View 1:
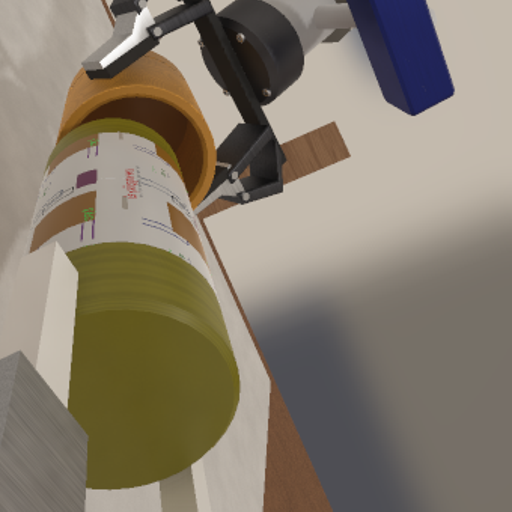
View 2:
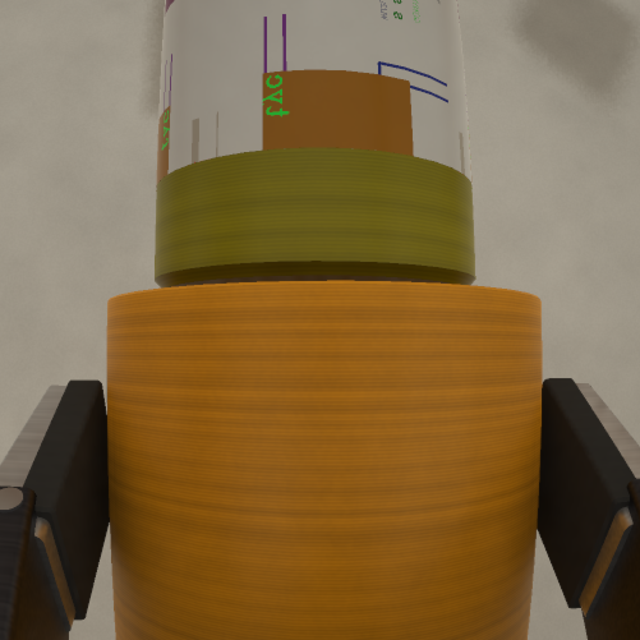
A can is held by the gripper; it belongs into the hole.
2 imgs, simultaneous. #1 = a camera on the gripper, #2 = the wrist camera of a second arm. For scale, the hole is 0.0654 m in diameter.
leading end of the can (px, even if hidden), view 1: (113, 180)
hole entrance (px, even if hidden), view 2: (324, 303)
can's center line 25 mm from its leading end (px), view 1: (113, 205)
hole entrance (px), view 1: (136, 164)
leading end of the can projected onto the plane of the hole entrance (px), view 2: (315, 308)
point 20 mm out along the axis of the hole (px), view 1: (138, 182)
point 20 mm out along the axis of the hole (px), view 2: (323, 195)
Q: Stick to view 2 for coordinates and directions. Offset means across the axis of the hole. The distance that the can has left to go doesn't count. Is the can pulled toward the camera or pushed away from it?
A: pushed
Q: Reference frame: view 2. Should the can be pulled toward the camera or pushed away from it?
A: pulled
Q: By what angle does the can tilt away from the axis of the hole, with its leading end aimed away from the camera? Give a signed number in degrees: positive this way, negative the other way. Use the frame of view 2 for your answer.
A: 0.0
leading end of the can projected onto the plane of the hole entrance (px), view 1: (113, 177)
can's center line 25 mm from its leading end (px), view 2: (314, 171)
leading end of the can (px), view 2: (315, 292)
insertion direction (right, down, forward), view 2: [0.00, 1.00, -0.03]
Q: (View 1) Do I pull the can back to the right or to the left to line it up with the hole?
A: right
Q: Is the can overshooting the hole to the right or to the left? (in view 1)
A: left
